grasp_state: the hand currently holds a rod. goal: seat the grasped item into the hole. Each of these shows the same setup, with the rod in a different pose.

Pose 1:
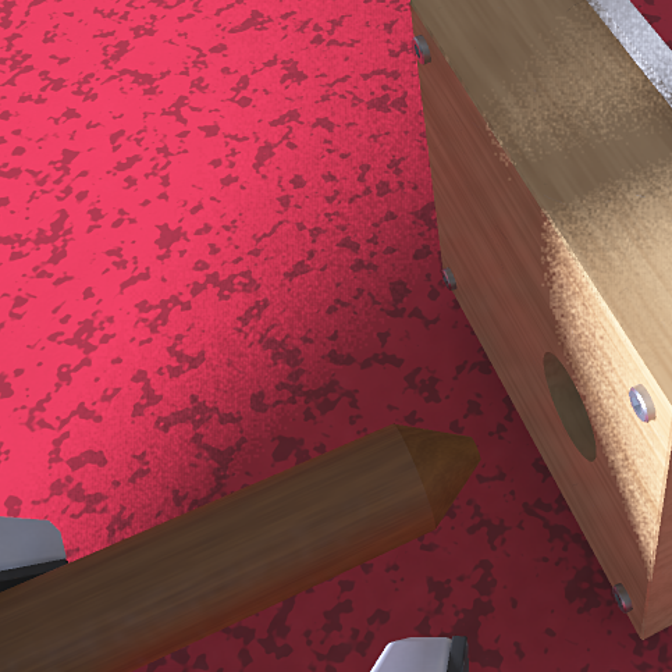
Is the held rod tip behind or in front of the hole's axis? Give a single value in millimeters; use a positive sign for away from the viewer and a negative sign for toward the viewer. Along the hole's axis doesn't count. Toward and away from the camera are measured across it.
0.0

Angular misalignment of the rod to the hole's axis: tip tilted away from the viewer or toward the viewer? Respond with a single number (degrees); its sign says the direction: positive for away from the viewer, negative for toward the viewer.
0

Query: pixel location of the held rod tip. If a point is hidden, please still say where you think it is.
[475, 448]

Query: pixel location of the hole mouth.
[569, 406]

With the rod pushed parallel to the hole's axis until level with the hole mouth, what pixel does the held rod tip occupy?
[569, 406]

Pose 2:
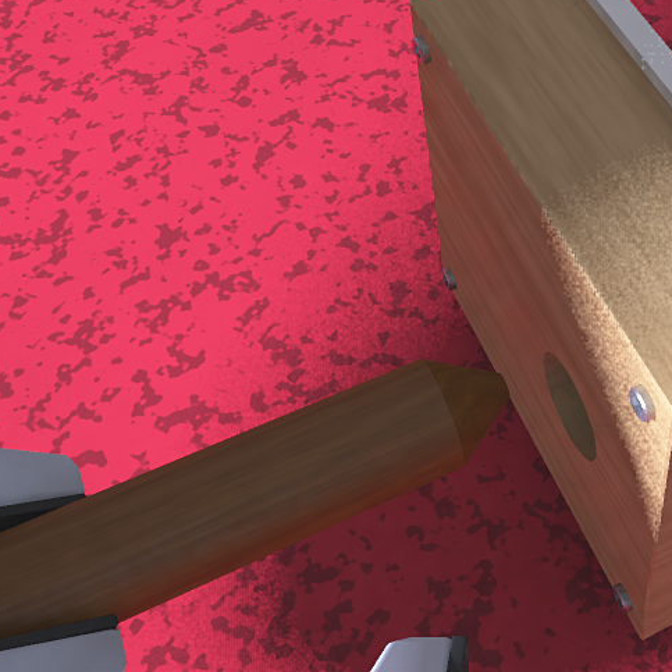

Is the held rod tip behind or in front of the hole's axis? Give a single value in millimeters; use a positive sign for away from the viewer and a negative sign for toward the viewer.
-8.2

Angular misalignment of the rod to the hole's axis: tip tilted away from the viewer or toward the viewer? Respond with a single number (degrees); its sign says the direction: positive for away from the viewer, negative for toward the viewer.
0

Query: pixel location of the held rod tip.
[504, 385]

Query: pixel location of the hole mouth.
[569, 406]

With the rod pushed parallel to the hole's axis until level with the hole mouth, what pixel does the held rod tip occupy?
[563, 359]

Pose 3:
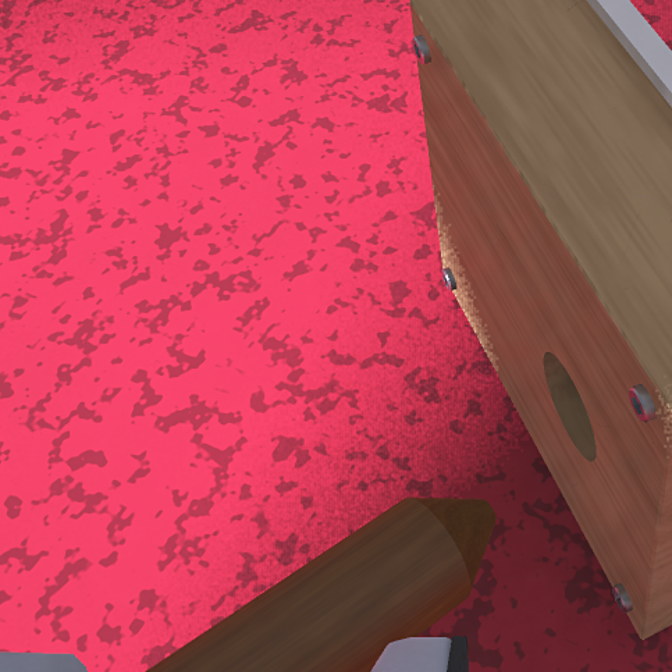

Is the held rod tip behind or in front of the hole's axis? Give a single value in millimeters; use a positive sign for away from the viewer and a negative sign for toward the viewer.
-0.8

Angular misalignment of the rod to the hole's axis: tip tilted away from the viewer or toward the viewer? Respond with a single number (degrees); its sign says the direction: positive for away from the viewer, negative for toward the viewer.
15

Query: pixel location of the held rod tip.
[488, 510]

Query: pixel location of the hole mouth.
[569, 406]

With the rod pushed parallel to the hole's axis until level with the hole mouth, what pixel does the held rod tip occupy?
[594, 460]

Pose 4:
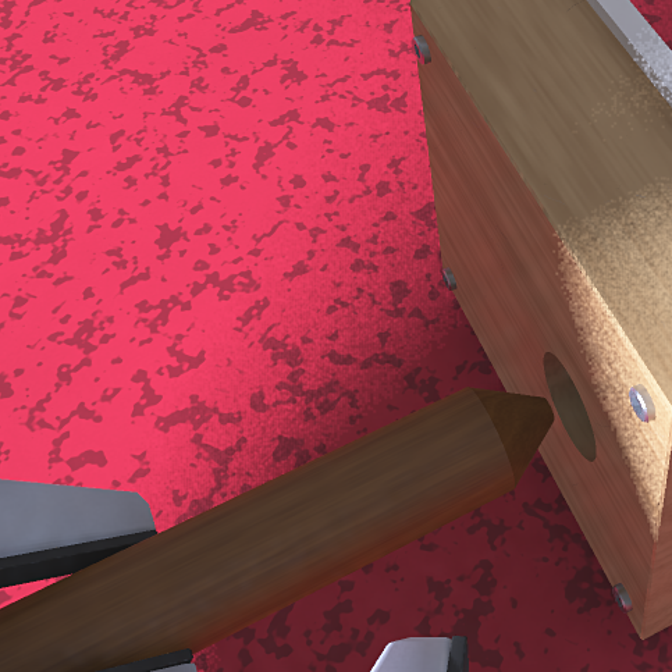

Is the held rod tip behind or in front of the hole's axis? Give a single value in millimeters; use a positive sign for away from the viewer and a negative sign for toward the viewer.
-2.5

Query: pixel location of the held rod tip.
[548, 408]

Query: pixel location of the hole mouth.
[569, 406]

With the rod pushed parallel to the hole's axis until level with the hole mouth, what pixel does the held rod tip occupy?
[570, 399]

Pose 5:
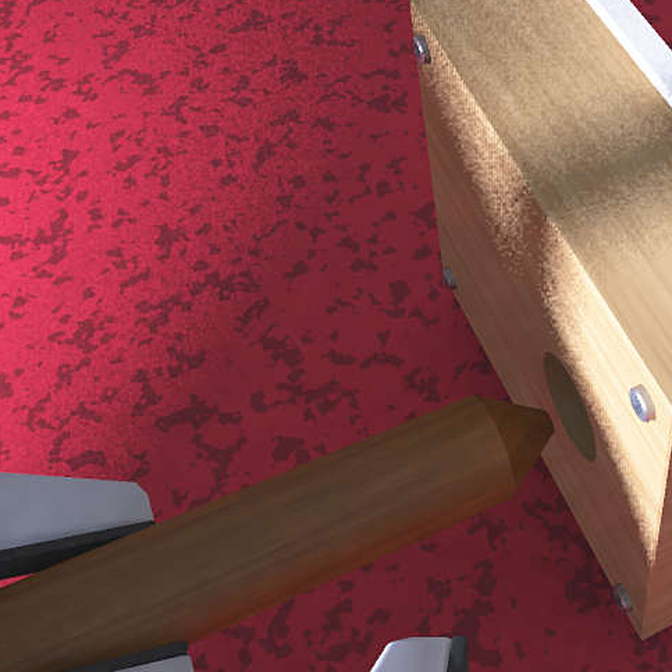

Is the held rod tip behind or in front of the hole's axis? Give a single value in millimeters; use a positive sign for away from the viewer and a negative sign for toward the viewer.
1.6

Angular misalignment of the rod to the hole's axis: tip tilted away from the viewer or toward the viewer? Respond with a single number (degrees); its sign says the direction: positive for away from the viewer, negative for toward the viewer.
5

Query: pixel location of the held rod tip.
[548, 421]

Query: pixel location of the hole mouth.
[569, 406]

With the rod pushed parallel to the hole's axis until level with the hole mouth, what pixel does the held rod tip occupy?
[568, 412]

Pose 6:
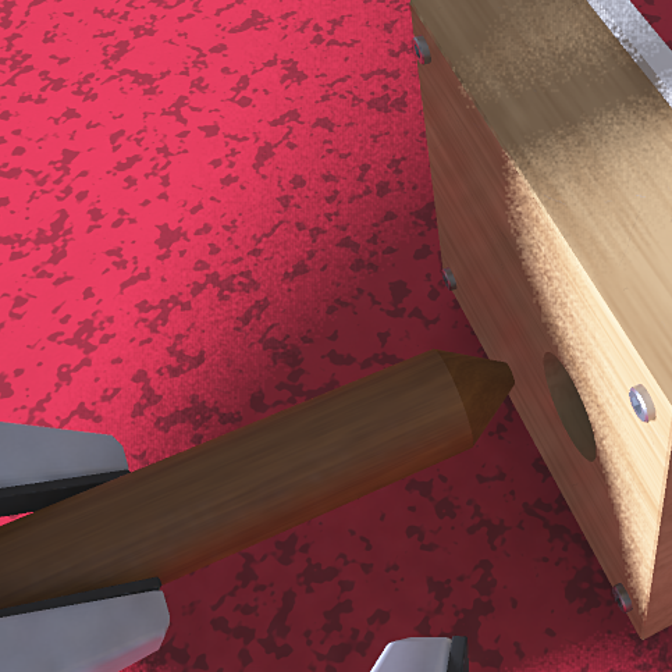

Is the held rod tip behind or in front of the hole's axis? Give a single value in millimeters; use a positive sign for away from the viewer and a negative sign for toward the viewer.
6.1

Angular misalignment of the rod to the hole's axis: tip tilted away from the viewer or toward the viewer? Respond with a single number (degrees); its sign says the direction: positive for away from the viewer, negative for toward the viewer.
0

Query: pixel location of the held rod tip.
[509, 373]

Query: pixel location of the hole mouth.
[569, 406]

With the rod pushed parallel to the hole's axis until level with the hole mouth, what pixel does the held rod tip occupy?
[539, 360]

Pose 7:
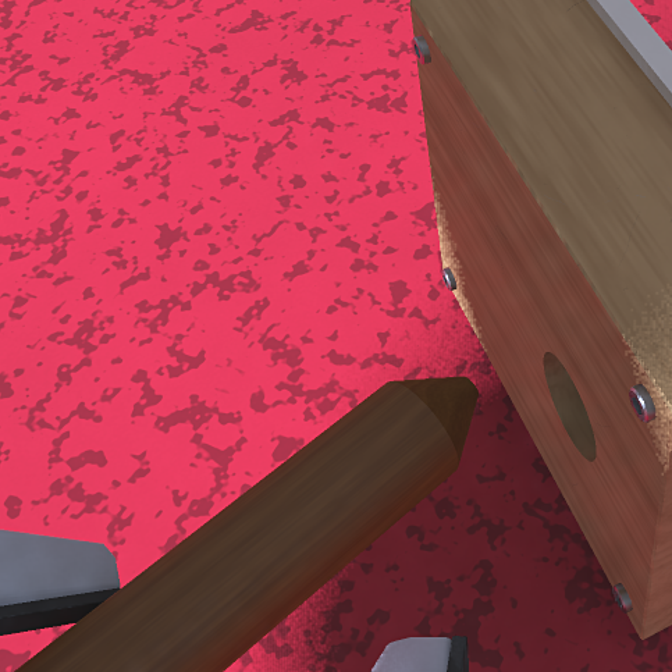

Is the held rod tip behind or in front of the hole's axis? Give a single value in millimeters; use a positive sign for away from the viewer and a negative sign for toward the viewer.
0.5

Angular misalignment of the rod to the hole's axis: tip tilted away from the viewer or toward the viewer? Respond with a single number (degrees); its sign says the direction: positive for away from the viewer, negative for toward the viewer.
12

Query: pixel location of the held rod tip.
[470, 386]

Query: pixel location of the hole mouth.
[569, 406]

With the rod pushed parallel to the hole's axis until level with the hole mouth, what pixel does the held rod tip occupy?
[546, 353]

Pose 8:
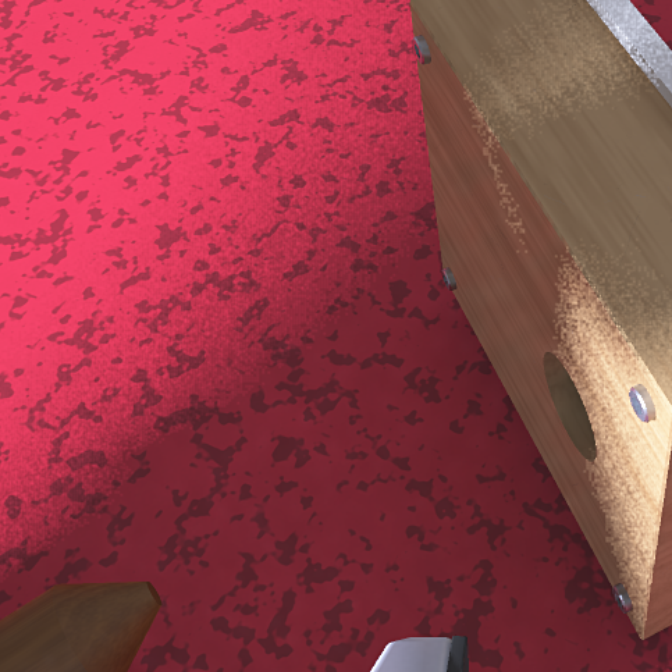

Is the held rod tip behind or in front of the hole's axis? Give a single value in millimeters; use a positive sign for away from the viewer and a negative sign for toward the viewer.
2.0

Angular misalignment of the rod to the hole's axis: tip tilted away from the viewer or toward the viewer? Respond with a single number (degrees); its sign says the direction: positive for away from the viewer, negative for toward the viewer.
-5

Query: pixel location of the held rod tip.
[154, 593]

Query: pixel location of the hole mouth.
[569, 406]

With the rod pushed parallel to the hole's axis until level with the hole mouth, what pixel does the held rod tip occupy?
[566, 408]
